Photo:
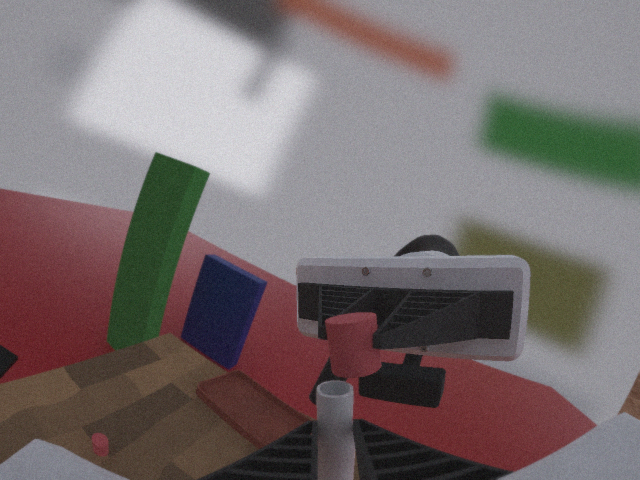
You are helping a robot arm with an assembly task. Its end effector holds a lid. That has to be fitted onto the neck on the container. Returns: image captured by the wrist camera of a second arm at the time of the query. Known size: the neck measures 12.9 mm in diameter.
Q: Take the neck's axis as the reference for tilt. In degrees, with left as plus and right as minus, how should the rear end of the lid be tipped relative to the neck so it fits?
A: -7°
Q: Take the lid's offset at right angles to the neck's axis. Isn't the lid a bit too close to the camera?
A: No
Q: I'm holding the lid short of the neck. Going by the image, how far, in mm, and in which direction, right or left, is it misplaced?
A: 8 mm, right
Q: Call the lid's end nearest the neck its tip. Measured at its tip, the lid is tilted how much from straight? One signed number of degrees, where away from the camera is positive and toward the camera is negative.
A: -4°
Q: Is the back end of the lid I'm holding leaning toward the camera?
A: No.
